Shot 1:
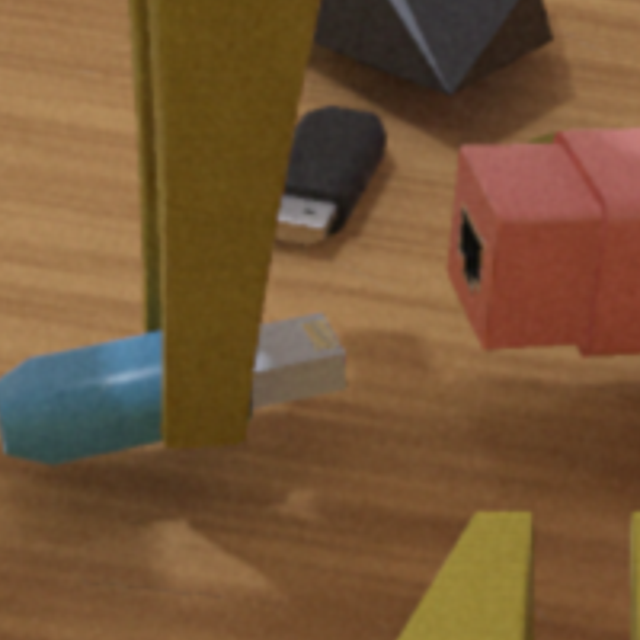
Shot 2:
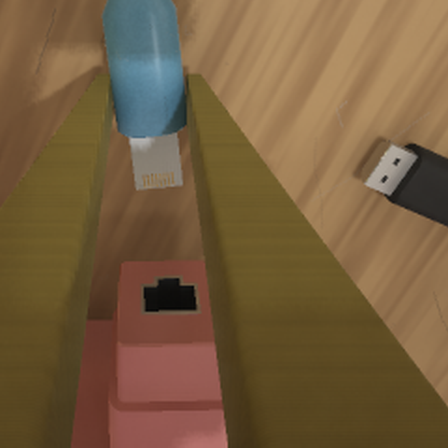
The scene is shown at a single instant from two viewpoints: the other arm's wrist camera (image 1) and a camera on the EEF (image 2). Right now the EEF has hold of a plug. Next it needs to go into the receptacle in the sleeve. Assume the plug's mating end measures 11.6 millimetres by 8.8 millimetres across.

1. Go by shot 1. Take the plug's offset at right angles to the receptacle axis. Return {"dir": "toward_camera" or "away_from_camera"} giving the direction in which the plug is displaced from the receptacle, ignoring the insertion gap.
{"dir": "away_from_camera"}

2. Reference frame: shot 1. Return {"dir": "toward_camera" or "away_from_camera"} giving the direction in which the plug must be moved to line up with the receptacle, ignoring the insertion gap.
{"dir": "toward_camera"}

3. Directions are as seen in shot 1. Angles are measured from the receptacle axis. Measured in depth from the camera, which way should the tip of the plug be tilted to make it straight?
Toward the camera

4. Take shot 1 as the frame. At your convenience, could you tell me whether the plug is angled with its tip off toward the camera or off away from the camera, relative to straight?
Away

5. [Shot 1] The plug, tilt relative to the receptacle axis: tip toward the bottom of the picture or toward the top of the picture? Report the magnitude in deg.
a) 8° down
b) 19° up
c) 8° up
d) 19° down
c

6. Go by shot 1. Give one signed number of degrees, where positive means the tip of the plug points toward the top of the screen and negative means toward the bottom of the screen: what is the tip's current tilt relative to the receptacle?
8
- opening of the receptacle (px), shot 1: [471, 247]
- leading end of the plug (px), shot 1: [334, 350]
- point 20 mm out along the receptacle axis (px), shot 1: [341, 252]
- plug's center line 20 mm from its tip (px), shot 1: [205, 377]
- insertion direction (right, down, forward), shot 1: [0.95, -0.04, 0.31]
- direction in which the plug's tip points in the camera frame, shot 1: [0.92, -0.18, 0.36]
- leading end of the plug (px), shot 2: [159, 181]
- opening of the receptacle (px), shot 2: [169, 298]
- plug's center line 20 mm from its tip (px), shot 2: [150, 106]
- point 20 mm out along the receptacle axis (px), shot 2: [170, 226]
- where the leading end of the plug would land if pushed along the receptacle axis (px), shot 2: [159, 247]
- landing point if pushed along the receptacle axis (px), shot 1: [464, 342]

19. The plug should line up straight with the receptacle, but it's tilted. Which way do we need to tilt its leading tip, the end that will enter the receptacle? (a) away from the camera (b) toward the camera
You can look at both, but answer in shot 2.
a

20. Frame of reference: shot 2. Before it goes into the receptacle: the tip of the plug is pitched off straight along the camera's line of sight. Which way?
Toward the lens
